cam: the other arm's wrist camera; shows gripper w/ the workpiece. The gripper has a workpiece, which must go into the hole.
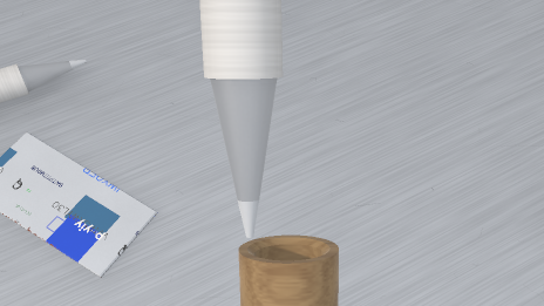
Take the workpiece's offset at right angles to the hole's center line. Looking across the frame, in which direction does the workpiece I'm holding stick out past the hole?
To the left.
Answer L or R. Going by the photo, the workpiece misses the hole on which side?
L
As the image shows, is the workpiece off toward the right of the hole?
No
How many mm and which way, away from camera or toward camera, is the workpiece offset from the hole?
9.3 mm toward the camera.
